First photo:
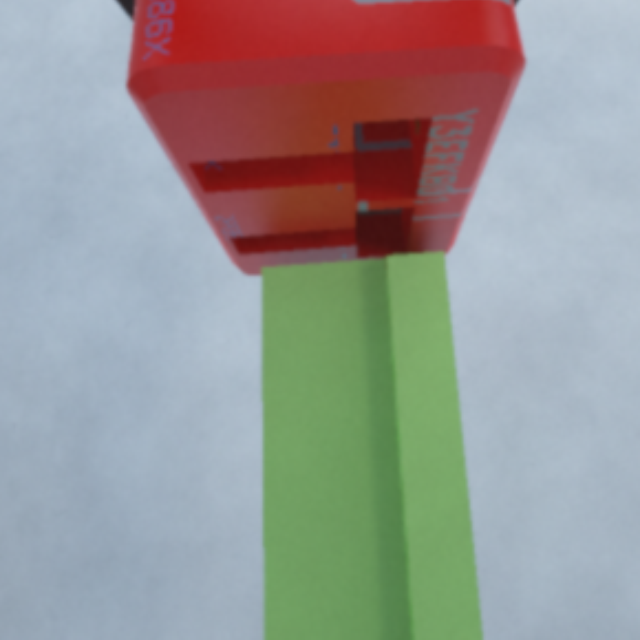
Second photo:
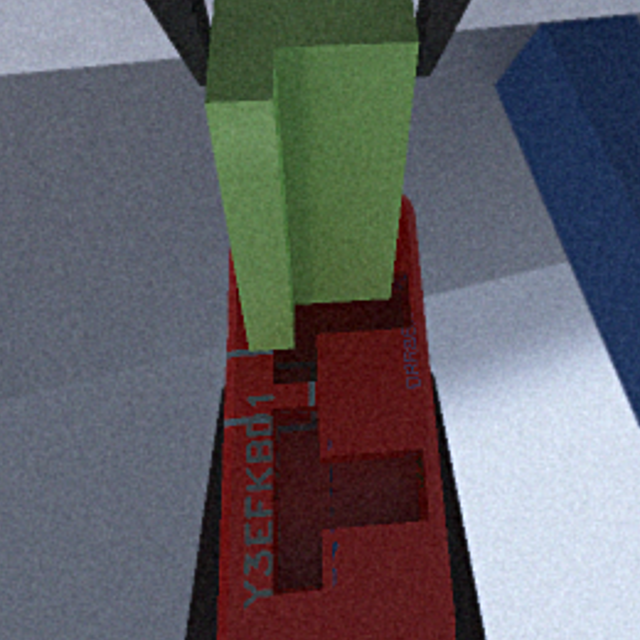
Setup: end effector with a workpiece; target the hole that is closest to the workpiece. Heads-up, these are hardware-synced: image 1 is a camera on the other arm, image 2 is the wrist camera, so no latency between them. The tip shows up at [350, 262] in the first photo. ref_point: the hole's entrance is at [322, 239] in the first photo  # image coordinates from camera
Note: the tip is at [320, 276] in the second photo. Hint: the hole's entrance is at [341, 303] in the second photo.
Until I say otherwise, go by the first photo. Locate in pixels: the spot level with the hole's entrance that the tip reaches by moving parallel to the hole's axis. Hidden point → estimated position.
[349, 245]
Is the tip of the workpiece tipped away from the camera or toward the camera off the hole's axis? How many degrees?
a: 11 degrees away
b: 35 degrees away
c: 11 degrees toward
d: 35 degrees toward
c
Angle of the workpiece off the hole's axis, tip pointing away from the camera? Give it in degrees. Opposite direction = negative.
-11
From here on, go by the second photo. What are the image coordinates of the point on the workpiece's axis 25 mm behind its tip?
[319, 230]
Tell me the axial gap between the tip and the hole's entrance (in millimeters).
3.5
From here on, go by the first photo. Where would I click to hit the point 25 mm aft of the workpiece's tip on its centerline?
[357, 397]
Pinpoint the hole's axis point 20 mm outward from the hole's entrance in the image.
[326, 346]
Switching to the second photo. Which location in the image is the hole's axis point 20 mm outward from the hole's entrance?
[342, 284]
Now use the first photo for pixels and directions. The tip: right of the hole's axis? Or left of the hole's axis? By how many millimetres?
5.6 mm right
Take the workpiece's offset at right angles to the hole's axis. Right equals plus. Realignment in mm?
-5.6 mm
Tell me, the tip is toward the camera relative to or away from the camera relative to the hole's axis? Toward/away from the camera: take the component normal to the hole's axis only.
away
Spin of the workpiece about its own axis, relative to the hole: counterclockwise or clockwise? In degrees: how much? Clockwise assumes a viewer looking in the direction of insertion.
0 degrees
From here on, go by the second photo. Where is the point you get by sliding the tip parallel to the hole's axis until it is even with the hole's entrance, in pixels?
[320, 279]
